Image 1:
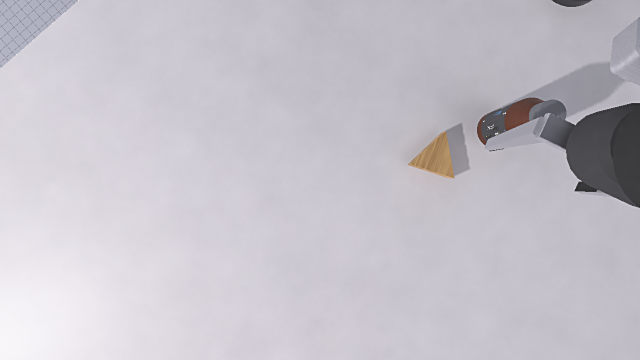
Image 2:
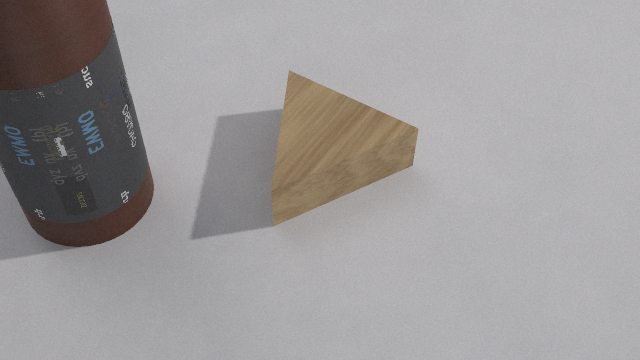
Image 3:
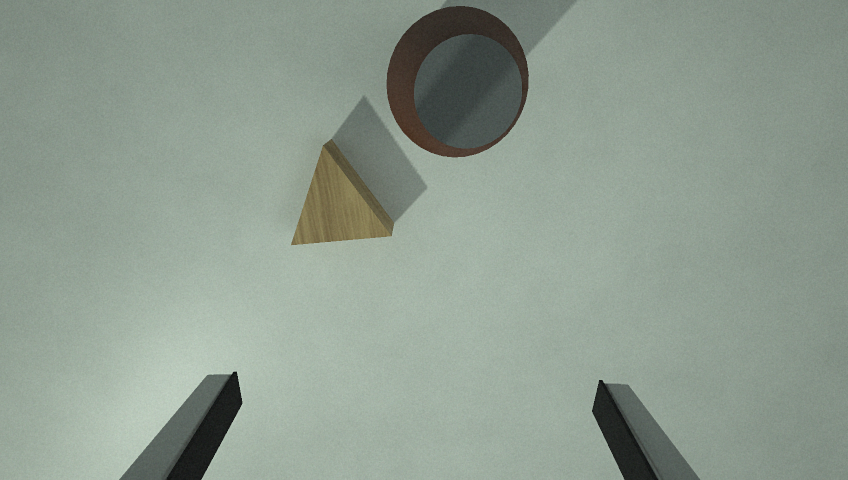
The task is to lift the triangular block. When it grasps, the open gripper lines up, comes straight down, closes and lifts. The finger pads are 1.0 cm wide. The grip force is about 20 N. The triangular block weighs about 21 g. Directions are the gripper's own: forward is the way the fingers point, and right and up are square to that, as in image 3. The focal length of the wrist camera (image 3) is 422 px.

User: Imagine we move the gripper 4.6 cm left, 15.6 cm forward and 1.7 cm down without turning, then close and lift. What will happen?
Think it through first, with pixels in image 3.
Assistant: Open fingertips: [272, 223] and [416, 227]
Their height above the table: 1.2 cm
Way in: clear.
The fingers overlap it by 1.0 cm from their tips.
Width at the pads: 5.6 cm
Once gripped, the pads press on it about 10° from head-on.
Weight: about 21 g
Center of mass: [339, 204], 1.5 cm horizontally from the middle of where it's gripped
The pads can hold that.
Answer: It's held firmly, and lifts cleanly.

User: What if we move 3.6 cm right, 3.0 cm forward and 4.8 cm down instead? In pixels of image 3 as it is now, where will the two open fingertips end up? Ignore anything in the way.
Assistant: [396, 436] and [640, 442]

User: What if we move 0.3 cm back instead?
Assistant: [234, 397] and [600, 405]

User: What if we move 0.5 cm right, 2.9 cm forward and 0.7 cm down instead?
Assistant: [296, 338] and [571, 345]
